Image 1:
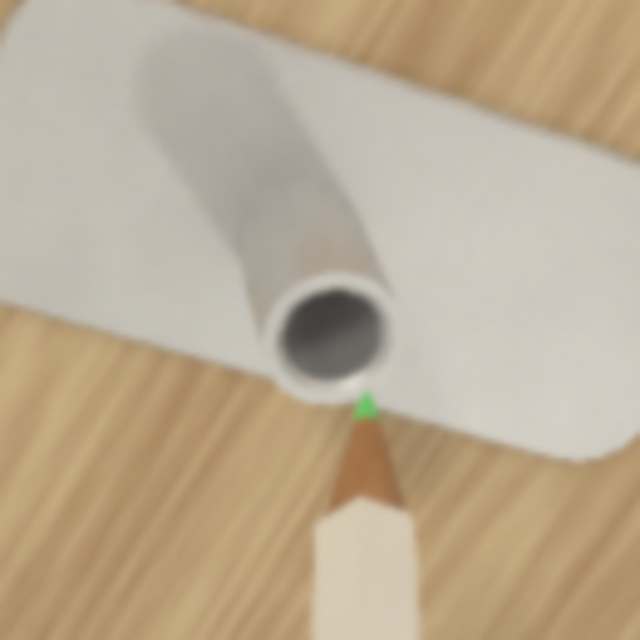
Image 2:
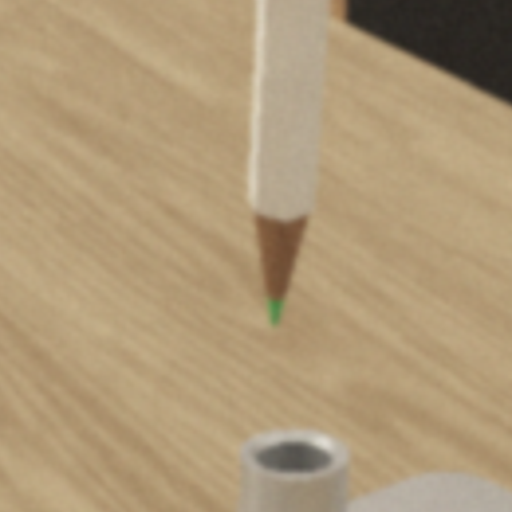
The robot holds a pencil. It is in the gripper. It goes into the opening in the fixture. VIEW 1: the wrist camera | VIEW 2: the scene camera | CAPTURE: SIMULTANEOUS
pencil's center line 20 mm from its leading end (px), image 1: [367, 515]
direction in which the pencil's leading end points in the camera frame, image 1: [0.01, -0.47, 0.88]
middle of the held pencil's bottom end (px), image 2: [274, 325]
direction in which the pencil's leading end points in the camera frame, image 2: [-0.16, 0.78, 0.60]
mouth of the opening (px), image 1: [334, 340]
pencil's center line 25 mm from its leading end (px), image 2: [282, 194]
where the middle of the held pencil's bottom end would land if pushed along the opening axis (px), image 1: [335, 308]
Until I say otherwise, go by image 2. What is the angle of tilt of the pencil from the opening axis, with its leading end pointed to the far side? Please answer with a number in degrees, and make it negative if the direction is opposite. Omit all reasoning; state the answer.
12.2
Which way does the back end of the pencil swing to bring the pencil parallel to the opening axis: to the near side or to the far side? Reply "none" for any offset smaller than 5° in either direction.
far side
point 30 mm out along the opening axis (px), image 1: [378, 466]
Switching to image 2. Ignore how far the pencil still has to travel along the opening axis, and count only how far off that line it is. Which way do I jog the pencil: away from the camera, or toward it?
toward
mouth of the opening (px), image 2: [294, 453]
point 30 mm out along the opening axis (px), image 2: [298, 286]
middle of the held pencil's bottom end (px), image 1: [366, 395]
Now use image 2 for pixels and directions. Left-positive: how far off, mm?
3.7 mm
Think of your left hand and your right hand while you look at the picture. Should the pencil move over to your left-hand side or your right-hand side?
It should move over to the right-hand side.
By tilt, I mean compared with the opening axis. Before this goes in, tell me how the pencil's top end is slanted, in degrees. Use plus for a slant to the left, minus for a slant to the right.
-2.0°
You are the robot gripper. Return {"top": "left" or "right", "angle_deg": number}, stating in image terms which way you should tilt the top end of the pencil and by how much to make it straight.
{"top": "left", "angle_deg": 2.0}
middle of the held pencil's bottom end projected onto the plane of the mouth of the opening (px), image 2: [272, 446]
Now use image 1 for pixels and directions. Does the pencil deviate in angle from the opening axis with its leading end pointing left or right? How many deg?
right, 11.5°
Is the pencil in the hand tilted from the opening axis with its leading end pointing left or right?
right
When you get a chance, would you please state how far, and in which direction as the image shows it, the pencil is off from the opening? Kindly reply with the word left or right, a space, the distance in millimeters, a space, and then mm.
right 1.4 mm
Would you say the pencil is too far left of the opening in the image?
No
